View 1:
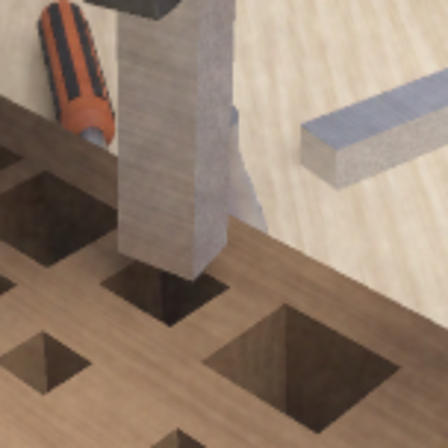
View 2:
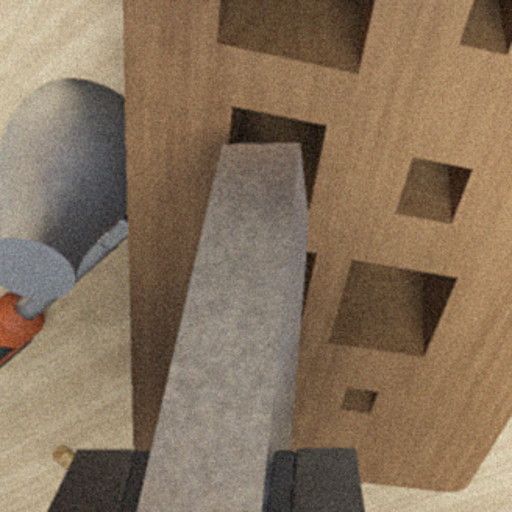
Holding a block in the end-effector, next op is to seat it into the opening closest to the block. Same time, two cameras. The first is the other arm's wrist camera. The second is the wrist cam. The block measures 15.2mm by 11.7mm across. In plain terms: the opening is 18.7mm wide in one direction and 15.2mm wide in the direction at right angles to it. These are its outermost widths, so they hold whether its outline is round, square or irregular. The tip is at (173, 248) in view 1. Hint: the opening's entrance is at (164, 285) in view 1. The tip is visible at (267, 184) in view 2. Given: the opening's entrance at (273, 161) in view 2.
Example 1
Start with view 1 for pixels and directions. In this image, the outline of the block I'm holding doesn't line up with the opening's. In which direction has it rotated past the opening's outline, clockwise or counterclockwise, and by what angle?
Counterclockwise, 14°.
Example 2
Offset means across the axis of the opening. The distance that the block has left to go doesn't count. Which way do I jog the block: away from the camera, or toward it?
away
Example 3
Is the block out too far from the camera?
No
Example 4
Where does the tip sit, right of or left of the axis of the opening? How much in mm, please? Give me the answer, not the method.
1.8 mm right
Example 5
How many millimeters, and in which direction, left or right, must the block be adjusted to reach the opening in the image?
1.8 mm, left
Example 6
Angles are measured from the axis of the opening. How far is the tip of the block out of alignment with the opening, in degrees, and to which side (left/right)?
2 degrees, left
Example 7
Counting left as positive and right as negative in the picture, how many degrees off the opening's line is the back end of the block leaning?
-2°
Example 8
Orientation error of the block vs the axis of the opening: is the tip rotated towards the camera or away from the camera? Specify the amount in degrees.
4 deg away
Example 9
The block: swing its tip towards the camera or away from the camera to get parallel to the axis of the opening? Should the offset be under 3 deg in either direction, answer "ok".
towards
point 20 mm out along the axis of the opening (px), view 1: (160, 191)
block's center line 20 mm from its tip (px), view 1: (174, 155)
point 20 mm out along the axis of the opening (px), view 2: (259, 243)
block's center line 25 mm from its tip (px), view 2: (251, 291)
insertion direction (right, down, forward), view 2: [-0.01, -0.76, 0.66]
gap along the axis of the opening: 8.9 mm
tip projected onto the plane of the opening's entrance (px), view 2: (273, 150)
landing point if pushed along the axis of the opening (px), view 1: (174, 290)
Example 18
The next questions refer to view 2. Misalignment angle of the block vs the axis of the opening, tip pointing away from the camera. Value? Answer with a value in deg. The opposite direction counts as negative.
4
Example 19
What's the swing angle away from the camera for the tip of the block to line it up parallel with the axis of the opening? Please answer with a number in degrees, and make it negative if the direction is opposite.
-4
